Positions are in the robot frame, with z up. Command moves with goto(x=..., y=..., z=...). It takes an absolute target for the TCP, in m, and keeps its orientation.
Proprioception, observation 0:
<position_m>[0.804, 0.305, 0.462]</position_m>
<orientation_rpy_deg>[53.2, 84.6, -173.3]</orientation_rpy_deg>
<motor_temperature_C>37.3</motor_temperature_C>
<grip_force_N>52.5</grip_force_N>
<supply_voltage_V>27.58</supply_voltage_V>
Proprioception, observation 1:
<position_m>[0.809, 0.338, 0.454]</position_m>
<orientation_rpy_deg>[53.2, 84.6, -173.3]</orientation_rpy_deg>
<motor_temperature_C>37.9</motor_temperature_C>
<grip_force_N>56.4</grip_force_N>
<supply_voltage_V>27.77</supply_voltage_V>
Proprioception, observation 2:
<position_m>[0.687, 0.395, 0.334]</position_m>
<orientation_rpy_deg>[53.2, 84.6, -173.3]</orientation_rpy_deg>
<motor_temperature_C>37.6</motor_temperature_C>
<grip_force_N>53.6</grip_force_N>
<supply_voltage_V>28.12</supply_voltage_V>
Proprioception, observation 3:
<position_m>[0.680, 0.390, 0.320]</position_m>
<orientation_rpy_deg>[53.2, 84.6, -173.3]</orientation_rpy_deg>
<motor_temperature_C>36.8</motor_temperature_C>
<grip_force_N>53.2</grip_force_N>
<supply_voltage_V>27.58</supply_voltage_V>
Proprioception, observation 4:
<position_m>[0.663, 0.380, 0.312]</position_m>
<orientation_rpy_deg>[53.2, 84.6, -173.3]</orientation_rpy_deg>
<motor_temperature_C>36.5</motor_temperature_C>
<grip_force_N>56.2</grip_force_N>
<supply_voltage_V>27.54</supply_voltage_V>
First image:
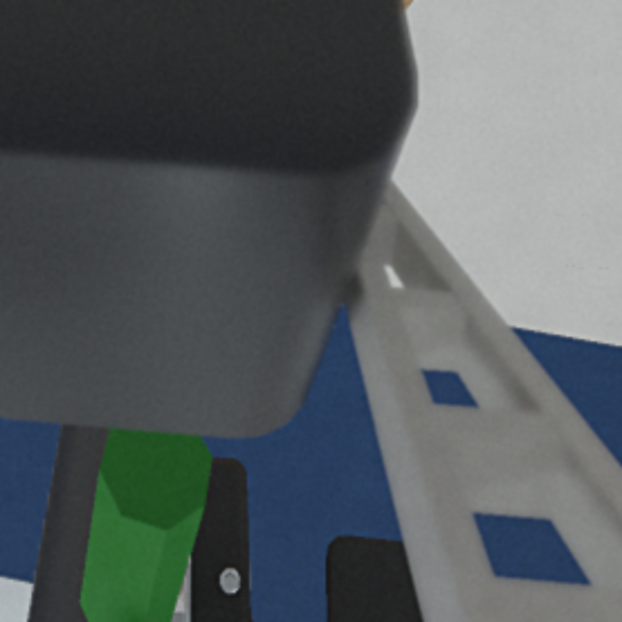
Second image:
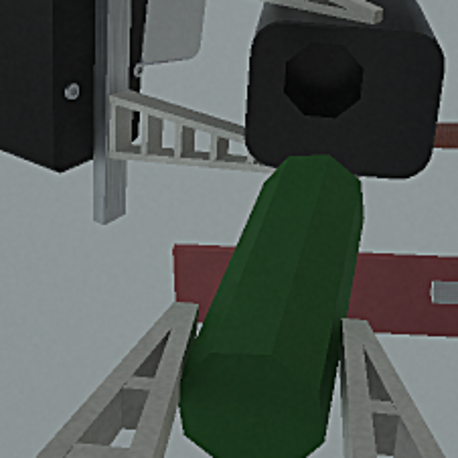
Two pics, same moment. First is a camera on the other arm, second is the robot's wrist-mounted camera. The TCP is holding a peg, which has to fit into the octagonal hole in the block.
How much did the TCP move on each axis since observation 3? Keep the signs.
[-0.017, -0.010, -0.008]

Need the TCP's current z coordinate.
0.312
